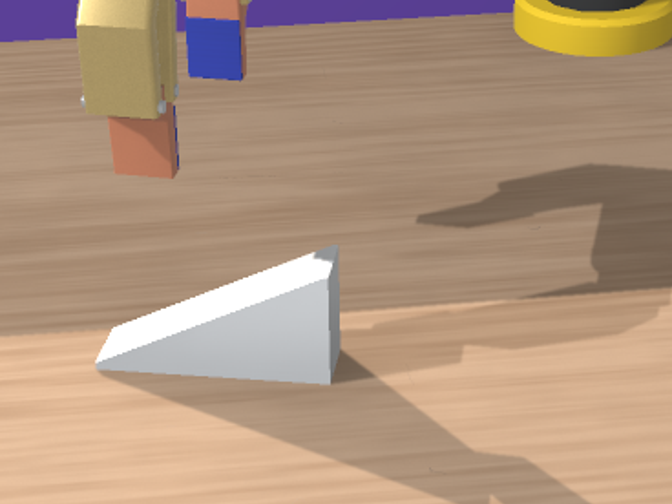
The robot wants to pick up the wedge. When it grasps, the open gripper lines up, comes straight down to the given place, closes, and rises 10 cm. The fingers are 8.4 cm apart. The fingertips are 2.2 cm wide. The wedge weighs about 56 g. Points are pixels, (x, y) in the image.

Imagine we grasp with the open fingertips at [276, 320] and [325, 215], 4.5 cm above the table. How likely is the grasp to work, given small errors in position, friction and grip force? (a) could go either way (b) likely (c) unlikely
a
